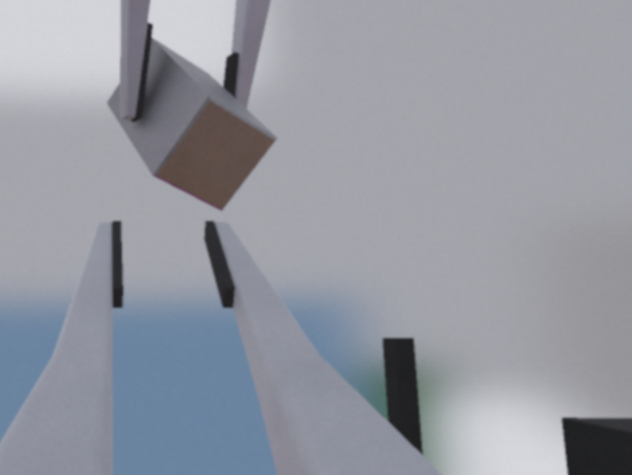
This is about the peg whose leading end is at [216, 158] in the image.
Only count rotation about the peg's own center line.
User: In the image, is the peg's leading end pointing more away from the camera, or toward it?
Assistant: toward
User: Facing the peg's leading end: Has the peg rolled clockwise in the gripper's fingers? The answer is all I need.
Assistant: yes
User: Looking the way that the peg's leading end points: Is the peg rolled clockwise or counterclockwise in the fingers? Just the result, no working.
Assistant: counterclockwise
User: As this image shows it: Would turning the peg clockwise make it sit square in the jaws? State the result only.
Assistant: no
